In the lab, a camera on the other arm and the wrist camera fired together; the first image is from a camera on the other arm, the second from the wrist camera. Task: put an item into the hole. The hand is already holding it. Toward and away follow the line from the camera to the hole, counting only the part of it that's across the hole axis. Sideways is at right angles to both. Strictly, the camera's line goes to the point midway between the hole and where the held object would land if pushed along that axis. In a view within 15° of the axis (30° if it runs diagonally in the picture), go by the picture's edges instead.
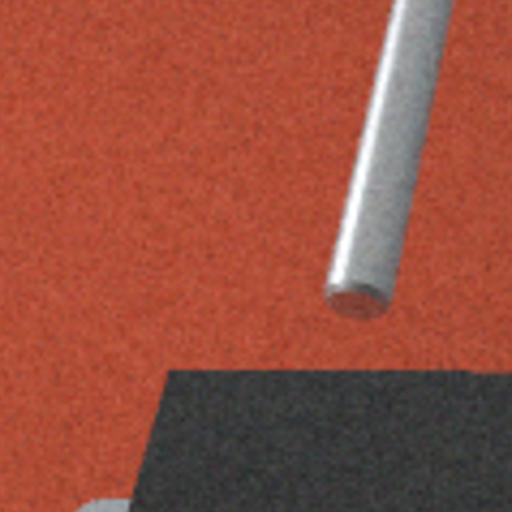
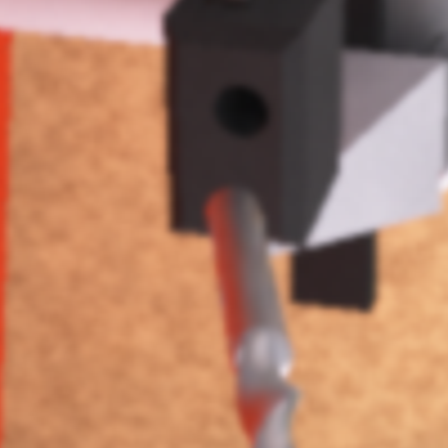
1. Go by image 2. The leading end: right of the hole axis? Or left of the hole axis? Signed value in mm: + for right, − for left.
4.8

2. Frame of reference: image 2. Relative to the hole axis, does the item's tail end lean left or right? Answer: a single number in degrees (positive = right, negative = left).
14

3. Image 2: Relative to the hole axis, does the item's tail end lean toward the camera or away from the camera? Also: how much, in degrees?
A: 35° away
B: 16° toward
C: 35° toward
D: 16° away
B

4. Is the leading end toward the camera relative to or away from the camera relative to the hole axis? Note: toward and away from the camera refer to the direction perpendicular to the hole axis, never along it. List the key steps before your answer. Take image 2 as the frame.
Image 2: leading end at (232, 209), hole at (241, 111)
Image 1: leading end at (355, 305), hole at (429, 420)
Let g be the gap along the axis, d the offset away from image 2's camera, and s the offset to the right in image 2
s ≈ 4.8 mm
In image 2 it looks 9.6 mm out along the axis: 0.49 g + 0.87 d - 0.02 s = 9.6
In image 1 it looks 8.8 mm out along the axis: 0.69 g - 0.38 d + 0.61 s = 8.8
Solving: g = 11.2 mm, d = 4.8 mm
So: Away

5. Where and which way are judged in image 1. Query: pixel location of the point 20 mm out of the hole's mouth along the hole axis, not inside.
(440, 258)

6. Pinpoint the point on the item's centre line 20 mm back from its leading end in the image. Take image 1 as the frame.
(398, 115)

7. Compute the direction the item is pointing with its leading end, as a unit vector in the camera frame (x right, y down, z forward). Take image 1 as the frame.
[-0.13, 0.76, -0.64]

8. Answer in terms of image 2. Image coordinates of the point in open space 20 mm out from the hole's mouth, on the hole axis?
(190, 192)

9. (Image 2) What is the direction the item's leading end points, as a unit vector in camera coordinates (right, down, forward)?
[-0.20, -0.27, 0.94]

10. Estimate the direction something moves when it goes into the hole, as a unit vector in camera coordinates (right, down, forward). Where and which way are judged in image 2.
[0.15, -0.38, 0.91]

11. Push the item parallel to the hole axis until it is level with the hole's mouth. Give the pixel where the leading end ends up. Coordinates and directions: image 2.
(258, 164)

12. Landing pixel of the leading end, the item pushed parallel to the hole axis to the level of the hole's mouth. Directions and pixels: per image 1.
(342, 400)

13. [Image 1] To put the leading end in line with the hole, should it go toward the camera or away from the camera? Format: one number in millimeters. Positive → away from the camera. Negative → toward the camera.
1.2

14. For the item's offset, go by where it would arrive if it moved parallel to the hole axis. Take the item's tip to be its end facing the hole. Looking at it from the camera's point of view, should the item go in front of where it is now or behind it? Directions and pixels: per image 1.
behind
